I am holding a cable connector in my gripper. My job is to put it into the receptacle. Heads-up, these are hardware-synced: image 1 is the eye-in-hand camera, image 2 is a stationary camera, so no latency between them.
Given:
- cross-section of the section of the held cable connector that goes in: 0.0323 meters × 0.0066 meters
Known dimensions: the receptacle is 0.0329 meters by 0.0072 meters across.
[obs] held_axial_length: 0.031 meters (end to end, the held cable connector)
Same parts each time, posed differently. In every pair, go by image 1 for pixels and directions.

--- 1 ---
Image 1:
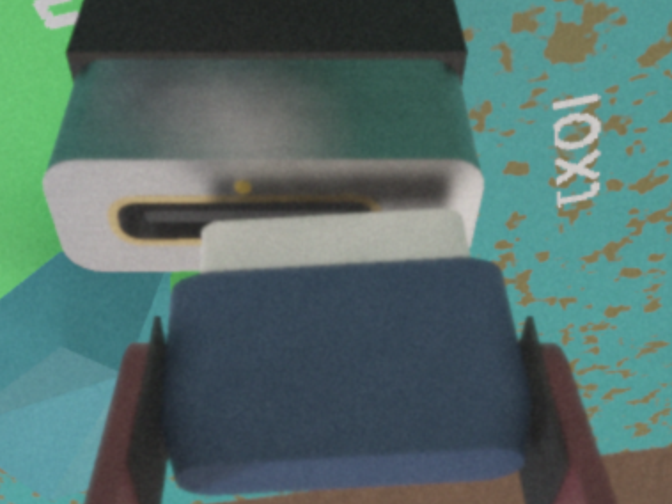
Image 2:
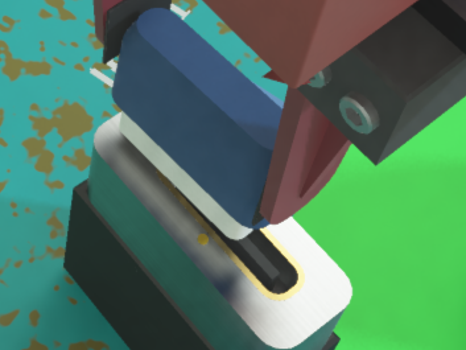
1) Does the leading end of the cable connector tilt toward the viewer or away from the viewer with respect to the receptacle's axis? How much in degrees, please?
4 degrees toward
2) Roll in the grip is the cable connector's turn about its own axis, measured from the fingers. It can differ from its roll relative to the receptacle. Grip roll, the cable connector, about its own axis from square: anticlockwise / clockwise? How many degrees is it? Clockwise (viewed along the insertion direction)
2 degrees anticlockwise
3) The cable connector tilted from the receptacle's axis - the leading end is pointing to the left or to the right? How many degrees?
2 degrees left
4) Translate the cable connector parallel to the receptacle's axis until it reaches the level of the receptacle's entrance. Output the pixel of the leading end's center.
(331, 211)

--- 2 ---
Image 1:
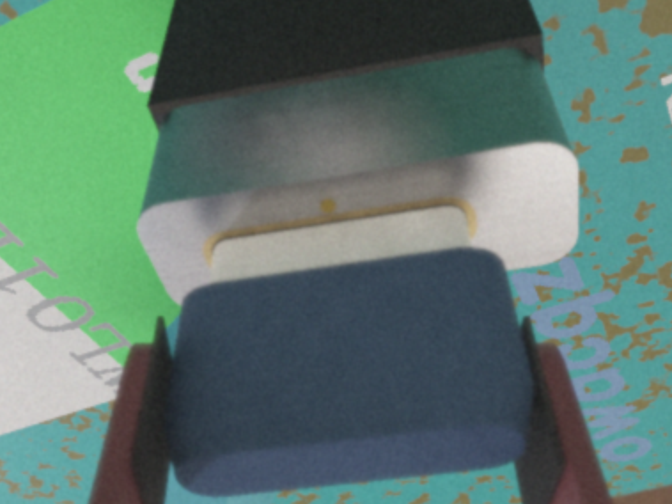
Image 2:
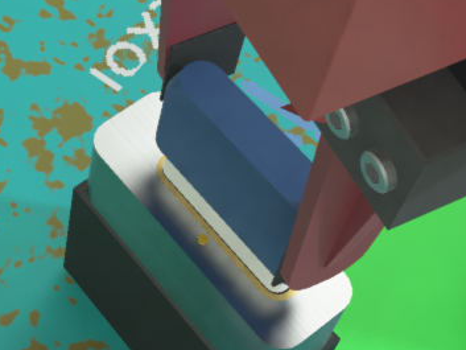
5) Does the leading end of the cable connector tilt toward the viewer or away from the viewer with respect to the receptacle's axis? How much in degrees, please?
0 degrees
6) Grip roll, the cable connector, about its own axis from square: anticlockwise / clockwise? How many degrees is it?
12 degrees anticlockwise
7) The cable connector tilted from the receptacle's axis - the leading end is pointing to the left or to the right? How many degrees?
0 degrees
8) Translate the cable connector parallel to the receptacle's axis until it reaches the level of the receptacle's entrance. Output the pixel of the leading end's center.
(338, 239)
